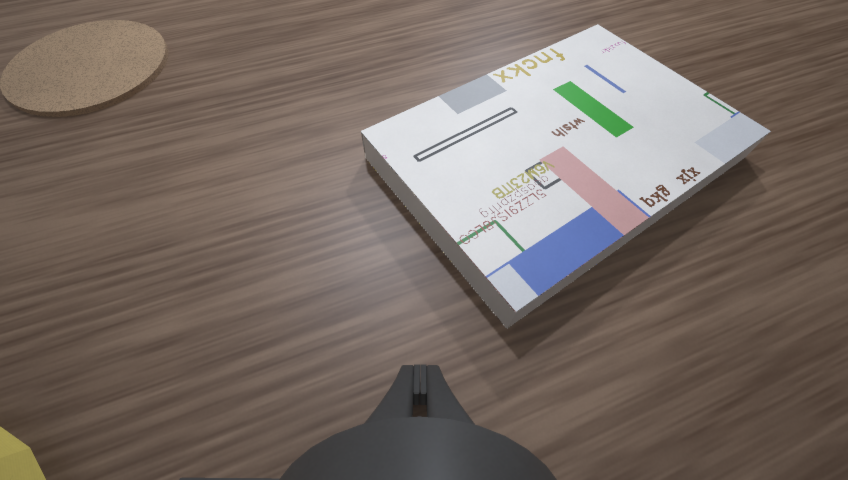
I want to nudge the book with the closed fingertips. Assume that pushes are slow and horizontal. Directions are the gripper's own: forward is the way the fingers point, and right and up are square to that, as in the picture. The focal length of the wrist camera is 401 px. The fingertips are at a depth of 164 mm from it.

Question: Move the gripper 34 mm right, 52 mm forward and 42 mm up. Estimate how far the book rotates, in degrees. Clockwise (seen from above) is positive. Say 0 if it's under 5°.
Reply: 0

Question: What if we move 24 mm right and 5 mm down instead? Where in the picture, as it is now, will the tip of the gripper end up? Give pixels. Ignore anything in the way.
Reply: [478, 381]

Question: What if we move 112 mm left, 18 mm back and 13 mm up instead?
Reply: [103, 369]

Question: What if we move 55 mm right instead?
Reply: [554, 371]
